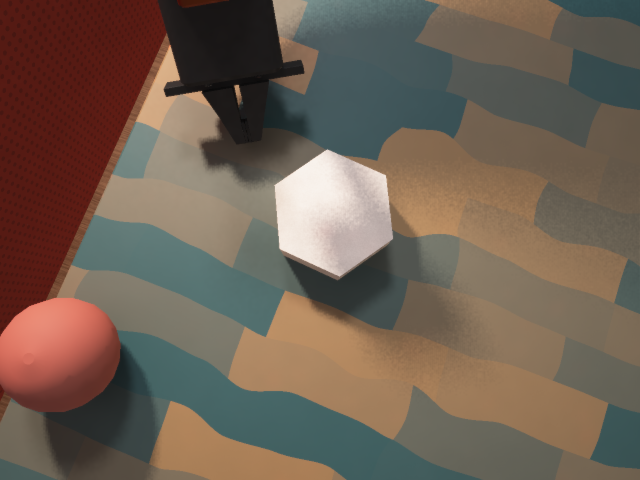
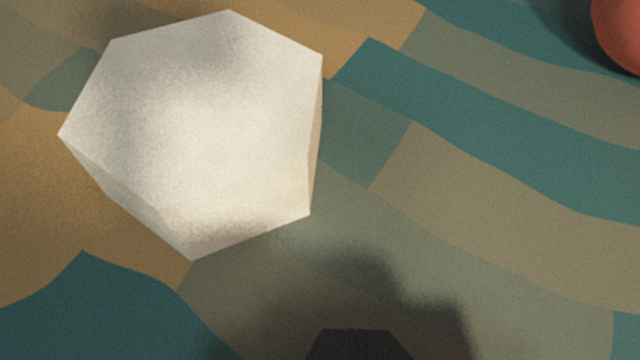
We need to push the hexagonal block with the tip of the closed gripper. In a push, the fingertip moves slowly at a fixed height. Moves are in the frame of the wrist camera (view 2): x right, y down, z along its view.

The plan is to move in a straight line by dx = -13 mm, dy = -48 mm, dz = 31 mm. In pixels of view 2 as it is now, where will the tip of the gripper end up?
[309, 171]

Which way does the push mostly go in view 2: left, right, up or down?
up

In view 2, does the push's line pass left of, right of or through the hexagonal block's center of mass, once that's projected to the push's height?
Right of it

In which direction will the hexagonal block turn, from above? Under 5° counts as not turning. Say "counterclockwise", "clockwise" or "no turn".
counterclockwise
